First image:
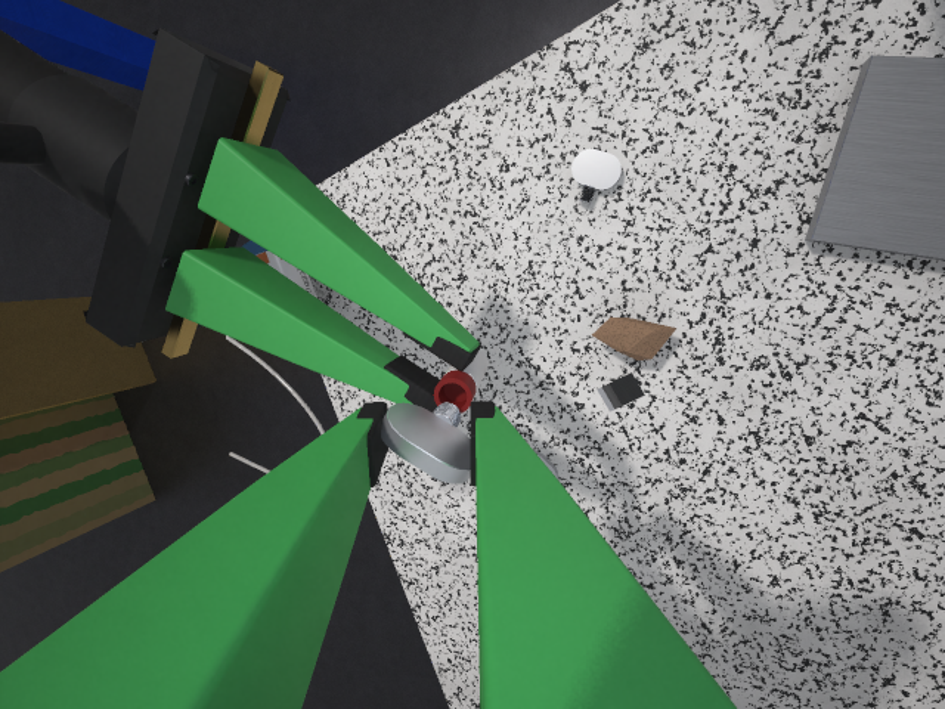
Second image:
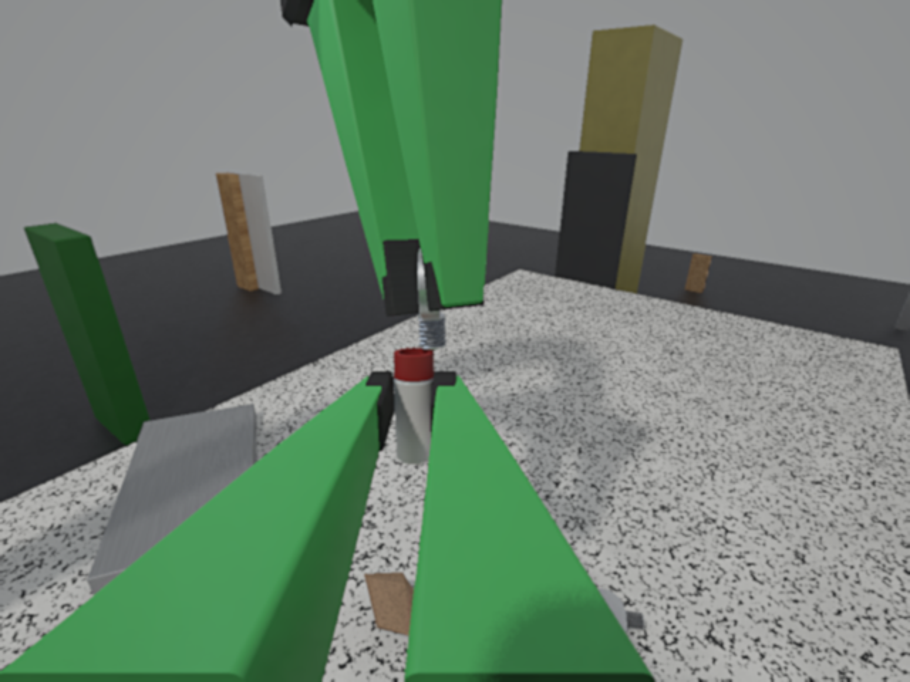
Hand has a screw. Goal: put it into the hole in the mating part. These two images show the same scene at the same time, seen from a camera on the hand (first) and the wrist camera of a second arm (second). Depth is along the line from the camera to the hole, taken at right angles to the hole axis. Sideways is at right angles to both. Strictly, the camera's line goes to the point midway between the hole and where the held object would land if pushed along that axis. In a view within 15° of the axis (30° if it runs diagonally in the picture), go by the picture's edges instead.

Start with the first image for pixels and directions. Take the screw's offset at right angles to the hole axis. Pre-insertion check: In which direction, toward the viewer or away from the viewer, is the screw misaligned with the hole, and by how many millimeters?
Away from the viewer, 6.4 mm
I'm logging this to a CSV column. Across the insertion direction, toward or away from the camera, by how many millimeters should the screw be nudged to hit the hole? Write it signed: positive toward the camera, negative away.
6.4
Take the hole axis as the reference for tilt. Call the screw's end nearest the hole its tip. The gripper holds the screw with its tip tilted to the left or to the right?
The tip is tilted to the right.
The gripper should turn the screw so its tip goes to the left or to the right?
So the tip goes to the left.
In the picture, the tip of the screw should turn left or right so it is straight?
left
